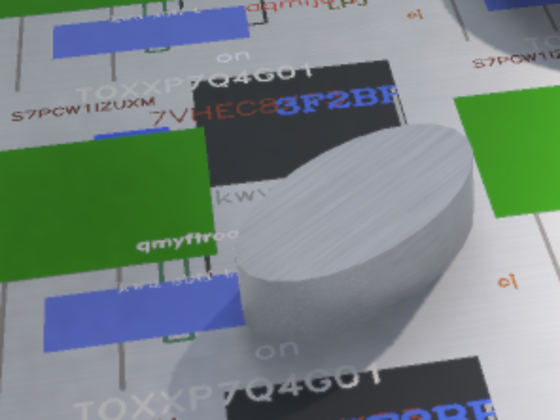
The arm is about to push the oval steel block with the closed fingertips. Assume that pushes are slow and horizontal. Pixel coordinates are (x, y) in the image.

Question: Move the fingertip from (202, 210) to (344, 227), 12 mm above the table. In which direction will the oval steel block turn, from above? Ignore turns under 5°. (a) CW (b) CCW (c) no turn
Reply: c
